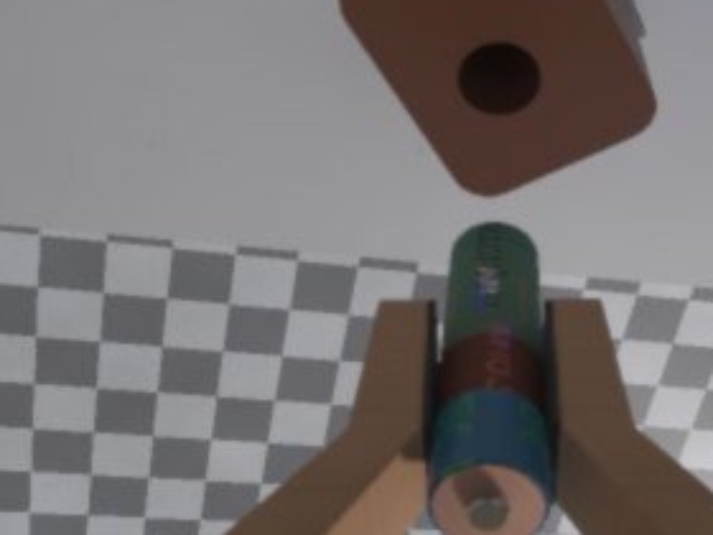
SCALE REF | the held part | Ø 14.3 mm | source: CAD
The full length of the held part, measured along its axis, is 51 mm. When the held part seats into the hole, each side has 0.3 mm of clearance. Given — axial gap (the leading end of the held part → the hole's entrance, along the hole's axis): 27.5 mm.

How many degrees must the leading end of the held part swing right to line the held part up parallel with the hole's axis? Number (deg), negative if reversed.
-1
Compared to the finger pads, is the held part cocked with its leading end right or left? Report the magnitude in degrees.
right, 1°
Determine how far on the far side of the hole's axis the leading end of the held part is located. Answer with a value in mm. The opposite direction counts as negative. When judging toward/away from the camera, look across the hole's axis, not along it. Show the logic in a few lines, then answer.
Leading end at (494, 258), hole at (499, 79)
Gap along the axis ≈ 27.5 mm
Pushed straight in, it lands at (494, 162)
Its miss has a component of 83.0 px farther from the camera
Scale that way ≈ 4.68 px/mm
Offset = 83.0 / 4.68 = 17.7 mm
Answer: 17.7
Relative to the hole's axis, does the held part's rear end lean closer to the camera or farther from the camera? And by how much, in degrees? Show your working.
If it were straight, the held part would be seen about 40° from end-on
It's seen about 34° from end-on
Its rear end leans 40 - 34 = 6° closer to the camera, so its leading end points farther from the camera
Answer: closer, 6°
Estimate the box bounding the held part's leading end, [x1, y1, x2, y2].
[450, 220, 538, 294]
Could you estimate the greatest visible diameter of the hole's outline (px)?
84 px
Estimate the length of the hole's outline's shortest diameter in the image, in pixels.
73 px
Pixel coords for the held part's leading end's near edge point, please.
(494, 220)
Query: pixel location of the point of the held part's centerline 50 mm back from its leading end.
(488, 508)
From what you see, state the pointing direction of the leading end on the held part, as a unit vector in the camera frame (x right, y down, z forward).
[0.02, -0.41, 0.91]
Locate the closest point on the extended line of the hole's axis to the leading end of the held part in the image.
(499, 167)
